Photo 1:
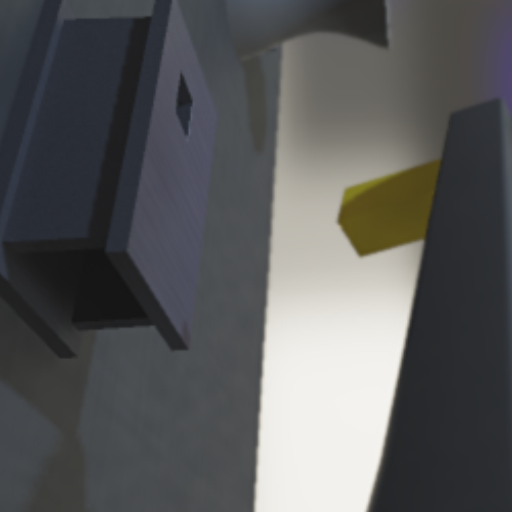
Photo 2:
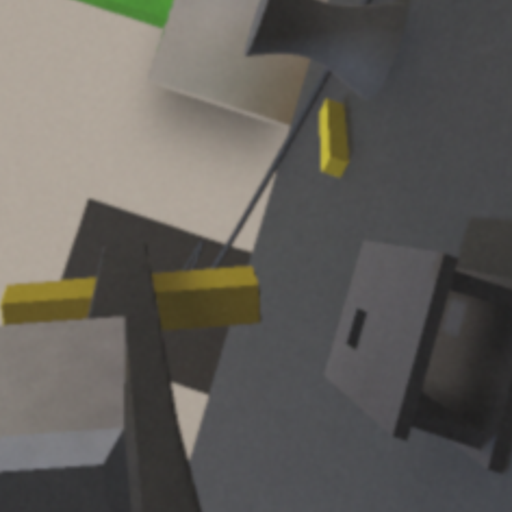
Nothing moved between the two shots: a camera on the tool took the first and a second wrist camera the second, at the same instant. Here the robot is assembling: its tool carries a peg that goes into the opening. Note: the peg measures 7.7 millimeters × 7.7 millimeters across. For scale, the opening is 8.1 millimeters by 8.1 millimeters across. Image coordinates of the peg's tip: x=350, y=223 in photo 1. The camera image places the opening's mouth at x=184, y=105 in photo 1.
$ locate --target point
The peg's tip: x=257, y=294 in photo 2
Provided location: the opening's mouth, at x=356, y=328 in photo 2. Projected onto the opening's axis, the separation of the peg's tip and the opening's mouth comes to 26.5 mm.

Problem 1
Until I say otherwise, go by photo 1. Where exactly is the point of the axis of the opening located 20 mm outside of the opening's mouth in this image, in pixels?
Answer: x=310, y=100
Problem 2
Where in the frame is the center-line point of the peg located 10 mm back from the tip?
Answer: x=411, y=205
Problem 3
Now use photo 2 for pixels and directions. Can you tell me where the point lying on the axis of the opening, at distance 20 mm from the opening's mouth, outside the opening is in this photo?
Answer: x=266, y=297
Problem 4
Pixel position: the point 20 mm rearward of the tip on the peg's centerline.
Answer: x=149, y=302
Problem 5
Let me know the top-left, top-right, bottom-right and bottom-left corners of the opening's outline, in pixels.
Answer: x=356, y=307, x=367, y=312, x=356, y=350, x=345, y=343
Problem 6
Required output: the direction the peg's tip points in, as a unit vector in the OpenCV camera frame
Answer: [1.00, -0.08, -0.02]
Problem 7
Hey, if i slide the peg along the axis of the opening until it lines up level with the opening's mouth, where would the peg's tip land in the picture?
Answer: x=394, y=340
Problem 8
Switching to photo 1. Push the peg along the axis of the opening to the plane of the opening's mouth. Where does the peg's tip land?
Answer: x=168, y=233
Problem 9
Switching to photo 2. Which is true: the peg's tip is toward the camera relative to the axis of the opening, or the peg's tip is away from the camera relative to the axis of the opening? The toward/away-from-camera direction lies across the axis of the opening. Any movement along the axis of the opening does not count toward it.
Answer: toward
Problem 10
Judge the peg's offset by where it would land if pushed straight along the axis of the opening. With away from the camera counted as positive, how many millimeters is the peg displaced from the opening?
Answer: -22.9 mm
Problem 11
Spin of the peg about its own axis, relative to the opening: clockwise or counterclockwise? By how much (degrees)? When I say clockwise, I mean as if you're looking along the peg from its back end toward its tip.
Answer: clockwise, 20 deg
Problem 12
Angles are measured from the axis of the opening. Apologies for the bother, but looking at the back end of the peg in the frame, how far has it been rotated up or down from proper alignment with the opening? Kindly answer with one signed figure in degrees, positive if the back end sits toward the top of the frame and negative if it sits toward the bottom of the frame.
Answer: -23°
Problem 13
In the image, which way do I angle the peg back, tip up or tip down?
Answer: Tip down
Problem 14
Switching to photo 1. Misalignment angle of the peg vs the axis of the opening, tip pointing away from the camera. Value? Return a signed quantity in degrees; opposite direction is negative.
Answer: +18
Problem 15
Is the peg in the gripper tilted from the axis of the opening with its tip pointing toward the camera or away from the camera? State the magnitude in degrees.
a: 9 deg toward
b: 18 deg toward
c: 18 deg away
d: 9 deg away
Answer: c
